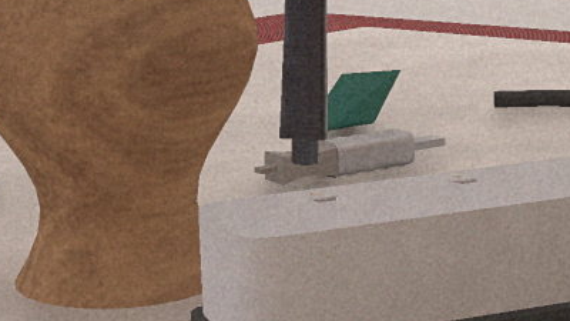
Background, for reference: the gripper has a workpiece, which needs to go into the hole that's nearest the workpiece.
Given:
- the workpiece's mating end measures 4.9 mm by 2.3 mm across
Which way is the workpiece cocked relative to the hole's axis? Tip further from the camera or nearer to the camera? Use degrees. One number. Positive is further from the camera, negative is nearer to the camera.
-2

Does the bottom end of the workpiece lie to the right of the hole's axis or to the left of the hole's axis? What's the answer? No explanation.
Left

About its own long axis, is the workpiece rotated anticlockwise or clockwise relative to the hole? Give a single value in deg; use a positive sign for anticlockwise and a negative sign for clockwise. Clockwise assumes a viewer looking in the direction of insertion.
-36

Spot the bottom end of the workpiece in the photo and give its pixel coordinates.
(303, 164)

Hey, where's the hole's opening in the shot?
(325, 199)

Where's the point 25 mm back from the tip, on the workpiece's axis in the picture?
(305, 23)

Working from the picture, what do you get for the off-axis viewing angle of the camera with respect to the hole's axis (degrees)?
76°

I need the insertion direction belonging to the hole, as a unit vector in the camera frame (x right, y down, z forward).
[0.05, 0.97, 0.24]

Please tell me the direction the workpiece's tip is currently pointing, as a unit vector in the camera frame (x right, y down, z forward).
[0.00, 0.98, 0.21]

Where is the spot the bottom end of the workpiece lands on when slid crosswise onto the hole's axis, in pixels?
(324, 163)

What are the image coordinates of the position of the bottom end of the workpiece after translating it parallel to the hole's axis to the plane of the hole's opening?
(304, 199)
